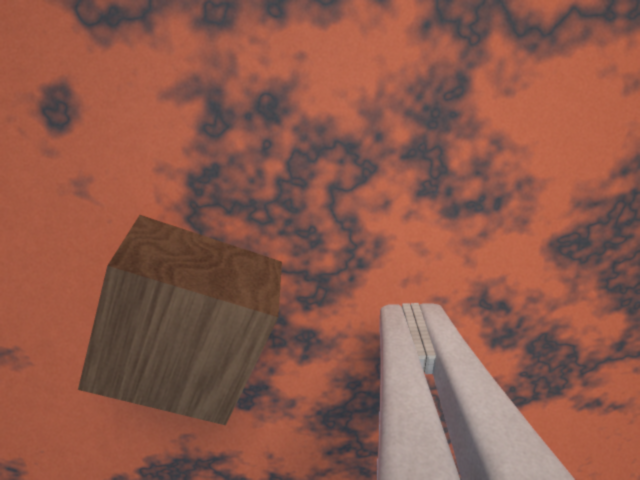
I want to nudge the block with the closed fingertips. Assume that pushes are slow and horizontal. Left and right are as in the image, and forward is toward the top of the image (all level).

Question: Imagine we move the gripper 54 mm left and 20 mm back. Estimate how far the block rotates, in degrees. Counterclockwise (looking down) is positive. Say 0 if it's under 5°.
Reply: -34

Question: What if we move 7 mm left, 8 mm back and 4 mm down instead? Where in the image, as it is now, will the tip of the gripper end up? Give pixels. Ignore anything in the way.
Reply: [378, 324]
